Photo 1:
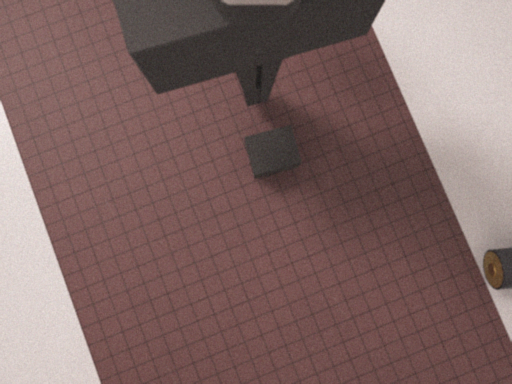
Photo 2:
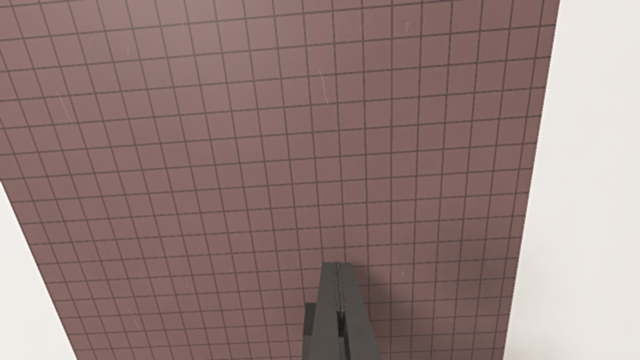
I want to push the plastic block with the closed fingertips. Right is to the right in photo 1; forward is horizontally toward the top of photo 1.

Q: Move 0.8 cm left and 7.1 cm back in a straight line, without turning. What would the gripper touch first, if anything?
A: The plastic block
